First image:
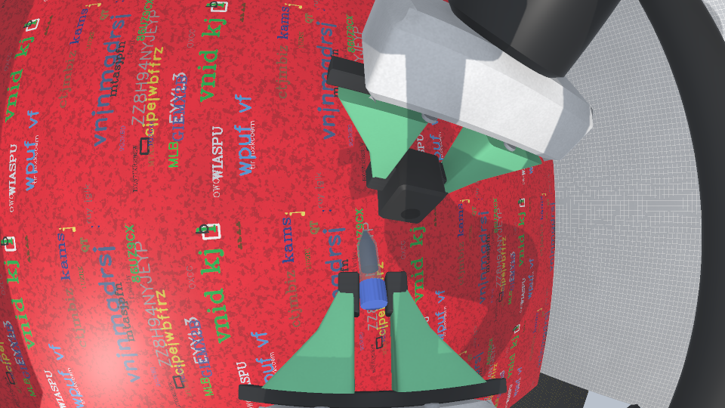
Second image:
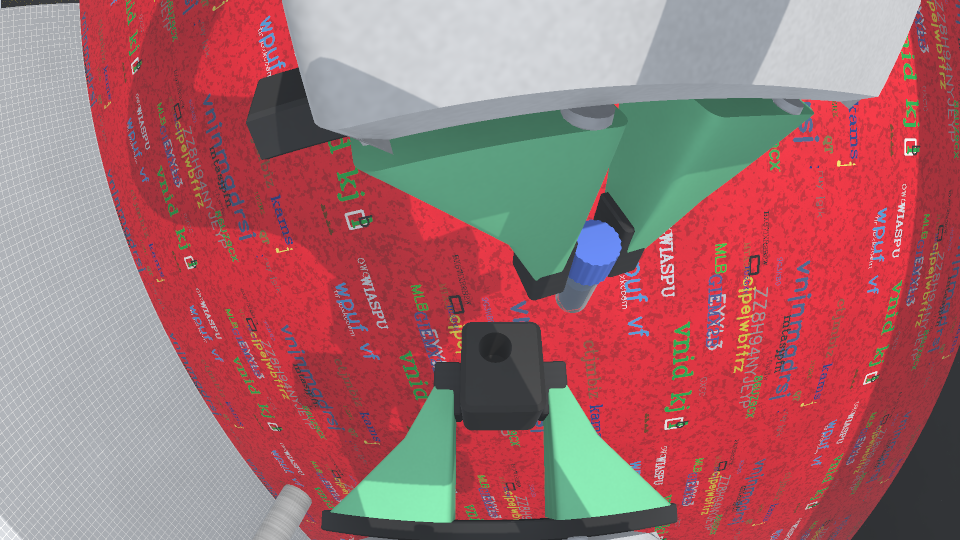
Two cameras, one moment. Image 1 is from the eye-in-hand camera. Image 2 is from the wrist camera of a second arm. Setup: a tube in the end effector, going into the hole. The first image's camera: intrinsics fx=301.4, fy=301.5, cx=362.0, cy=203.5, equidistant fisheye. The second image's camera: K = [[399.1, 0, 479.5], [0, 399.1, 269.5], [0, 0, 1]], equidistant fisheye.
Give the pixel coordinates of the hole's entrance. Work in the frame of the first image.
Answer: (410, 214)

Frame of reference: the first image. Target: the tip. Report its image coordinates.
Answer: (364, 230)

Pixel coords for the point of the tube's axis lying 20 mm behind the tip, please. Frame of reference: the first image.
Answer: (370, 270)

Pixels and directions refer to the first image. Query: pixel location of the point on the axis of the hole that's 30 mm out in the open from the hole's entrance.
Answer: (416, 278)

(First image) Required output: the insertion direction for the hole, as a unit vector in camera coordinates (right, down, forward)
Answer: [-0.01, -0.84, 0.54]

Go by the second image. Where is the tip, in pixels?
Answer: (566, 308)

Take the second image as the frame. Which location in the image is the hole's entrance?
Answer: (495, 347)

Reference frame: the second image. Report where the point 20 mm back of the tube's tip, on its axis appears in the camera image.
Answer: (581, 275)

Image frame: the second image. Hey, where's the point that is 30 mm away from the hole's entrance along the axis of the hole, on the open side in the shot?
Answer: (500, 285)

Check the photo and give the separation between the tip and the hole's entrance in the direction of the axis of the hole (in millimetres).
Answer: 7

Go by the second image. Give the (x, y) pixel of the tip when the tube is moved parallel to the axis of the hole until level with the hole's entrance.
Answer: (562, 321)

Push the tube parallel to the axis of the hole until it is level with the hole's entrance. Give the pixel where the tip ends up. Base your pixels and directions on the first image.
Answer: (364, 215)

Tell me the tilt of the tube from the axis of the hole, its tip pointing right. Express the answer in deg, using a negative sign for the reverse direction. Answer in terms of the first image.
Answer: -6

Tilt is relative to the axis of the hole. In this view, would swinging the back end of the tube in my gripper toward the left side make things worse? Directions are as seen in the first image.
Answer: No

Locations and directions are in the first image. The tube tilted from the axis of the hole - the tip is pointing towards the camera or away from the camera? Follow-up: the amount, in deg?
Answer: 8 degrees away

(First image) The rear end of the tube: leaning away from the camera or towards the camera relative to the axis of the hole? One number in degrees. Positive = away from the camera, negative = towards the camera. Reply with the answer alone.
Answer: -8

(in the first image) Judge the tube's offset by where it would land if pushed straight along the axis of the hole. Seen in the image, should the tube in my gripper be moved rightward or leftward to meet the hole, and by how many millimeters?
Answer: Rightward, 21 mm

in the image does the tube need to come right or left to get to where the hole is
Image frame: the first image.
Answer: right

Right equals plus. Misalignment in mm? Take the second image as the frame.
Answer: 16 mm

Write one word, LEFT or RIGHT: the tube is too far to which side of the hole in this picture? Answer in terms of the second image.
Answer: RIGHT
